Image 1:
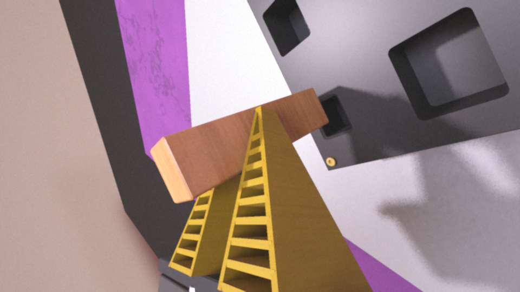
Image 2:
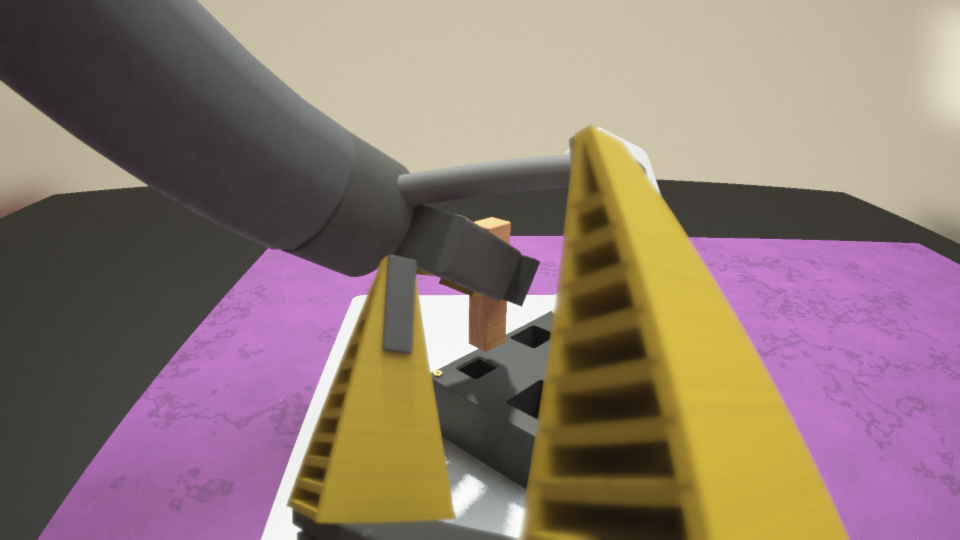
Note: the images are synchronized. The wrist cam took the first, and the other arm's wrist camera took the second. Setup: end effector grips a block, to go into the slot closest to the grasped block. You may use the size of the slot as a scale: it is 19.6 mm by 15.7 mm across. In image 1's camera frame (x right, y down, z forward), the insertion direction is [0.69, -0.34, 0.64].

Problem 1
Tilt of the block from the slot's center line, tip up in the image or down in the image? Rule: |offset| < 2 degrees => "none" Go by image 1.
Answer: none
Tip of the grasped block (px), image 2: [486, 342]
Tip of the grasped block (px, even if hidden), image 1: [309, 110]
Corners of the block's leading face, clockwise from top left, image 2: [468, 343], [488, 334], [505, 341], [485, 351]
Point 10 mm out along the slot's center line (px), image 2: [477, 353]
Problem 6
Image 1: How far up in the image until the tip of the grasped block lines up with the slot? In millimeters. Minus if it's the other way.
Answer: -8.3
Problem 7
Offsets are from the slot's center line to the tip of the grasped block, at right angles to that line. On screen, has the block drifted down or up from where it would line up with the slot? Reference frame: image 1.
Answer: Up
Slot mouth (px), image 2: [477, 367]
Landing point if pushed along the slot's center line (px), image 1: [323, 104]
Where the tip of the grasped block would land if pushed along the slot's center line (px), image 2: [486, 362]
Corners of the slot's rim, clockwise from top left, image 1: [310, 107], [334, 95], [350, 129], [325, 138]
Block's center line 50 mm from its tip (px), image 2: [489, 266]
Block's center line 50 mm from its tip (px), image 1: [236, 143]
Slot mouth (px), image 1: [329, 117]
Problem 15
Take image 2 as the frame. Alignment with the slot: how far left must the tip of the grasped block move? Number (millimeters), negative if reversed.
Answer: 5.5
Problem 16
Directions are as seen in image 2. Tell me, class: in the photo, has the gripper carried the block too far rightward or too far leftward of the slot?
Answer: It has carried it too far rightward.
